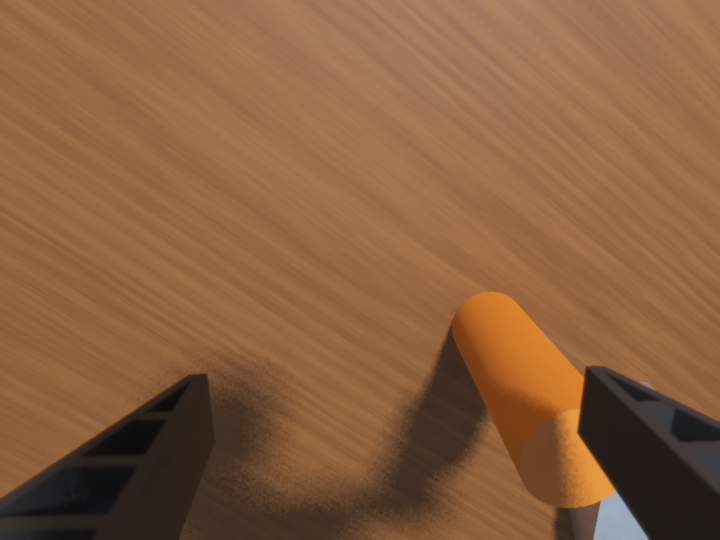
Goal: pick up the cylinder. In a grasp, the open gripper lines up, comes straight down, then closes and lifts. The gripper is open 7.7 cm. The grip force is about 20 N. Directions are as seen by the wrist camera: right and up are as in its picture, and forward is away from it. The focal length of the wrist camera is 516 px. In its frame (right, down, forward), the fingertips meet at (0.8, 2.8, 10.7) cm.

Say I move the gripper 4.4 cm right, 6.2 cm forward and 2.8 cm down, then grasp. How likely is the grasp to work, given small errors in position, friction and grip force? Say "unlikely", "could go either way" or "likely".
unlikely

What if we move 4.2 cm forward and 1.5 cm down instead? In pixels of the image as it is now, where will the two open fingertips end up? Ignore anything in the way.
(253, 421) and (519, 415)

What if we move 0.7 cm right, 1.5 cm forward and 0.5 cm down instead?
(260, 414) and (585, 406)
